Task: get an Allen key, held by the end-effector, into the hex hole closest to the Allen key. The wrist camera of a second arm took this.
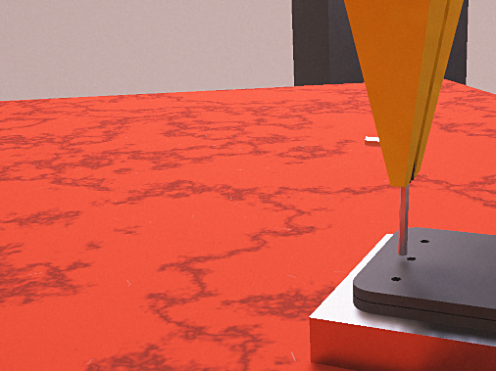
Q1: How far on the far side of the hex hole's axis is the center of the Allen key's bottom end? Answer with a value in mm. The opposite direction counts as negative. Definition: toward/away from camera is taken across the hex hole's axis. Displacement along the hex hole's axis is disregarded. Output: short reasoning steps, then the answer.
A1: Tip at (402, 254), hex hole at (411, 258)
Gap along the axis ≈ 1.9 mm
Pushed straight in, it lands at (402, 259)
Its miss has a component of 1.0 px closer to the camera
Scale that way ≈ 1.13 px/mm
Offset = 1.0 / 1.13 = 0.9 mm
Answer: -0.9
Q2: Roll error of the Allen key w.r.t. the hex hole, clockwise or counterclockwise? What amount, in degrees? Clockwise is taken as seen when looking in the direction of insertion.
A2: Can't tell exactly from this view: probably between 17 degrees clockwise and 32 degrees counterclockwise. A closer look or another angle would help.
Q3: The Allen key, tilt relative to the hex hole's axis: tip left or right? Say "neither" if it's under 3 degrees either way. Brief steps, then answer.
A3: Tip at (402, 254)
20 mm back along its center line: (404, 195)
If it were straight, that would be at (402, 194)
The difference has a component of 1.4 px right
At about 3.19 px/mm, that's 1.4 / 3.19 = 0.4 mm
Its top leans asin(0.4 / 20) = 1° that way, so its tip points left
Answer: neither
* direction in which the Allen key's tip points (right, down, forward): [0.00, 0.96, 0.29]
